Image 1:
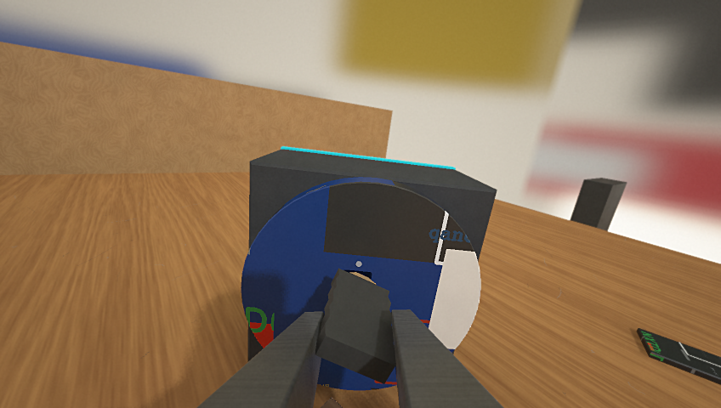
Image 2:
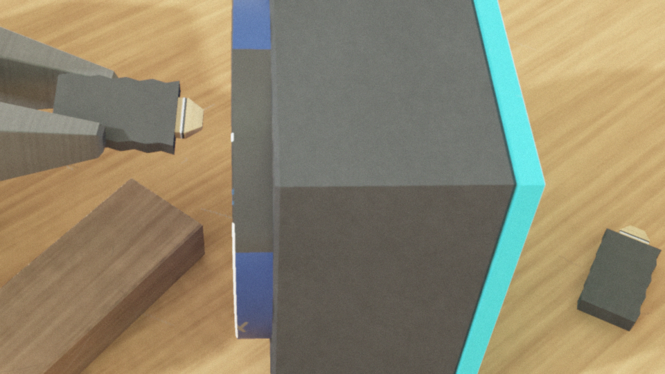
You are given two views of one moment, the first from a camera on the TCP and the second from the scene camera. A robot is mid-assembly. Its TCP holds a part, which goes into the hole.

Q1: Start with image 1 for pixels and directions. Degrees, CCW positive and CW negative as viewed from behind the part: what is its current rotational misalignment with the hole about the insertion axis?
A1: -18.4°
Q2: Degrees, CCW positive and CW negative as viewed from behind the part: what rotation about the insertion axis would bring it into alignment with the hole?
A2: 18.4°
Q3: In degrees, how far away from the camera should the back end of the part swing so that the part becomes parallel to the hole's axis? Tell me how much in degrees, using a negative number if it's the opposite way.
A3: 3.0
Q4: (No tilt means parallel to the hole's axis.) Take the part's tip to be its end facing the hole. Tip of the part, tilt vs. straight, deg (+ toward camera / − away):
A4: -3.0°
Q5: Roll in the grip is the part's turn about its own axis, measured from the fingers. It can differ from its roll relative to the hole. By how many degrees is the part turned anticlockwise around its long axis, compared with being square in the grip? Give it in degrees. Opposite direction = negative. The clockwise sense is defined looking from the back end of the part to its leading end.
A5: -28.2
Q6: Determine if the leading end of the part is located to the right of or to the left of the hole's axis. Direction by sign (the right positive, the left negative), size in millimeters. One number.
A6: 1
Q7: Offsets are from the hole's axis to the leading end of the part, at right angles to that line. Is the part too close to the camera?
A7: Yes.
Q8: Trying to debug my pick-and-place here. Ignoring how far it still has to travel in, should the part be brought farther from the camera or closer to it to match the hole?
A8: Farther
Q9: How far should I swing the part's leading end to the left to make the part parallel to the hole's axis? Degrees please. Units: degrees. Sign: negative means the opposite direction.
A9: 3.1
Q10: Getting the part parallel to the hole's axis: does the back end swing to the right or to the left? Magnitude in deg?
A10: 3.1° right
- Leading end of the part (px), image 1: (360, 277)
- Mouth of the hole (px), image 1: (357, 276)
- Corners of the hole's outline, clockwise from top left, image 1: (343, 269), (372, 272), (370, 284), (341, 281)
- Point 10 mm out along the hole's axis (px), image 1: (357, 293)
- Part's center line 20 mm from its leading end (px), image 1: (358, 315)
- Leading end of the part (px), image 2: (202, 119)
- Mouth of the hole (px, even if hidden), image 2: (234, 129)
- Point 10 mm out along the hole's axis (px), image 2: (193, 130)
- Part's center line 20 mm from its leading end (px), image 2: (118, 113)
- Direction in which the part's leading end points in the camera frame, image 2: [0.99, 0.06, 0.08]
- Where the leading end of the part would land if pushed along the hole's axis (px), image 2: (234, 119)
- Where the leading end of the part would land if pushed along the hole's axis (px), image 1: (360, 265)
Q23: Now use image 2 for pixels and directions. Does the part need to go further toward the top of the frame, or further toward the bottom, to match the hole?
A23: Further toward the bottom
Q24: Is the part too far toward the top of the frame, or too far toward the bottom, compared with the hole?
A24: Too far toward the top
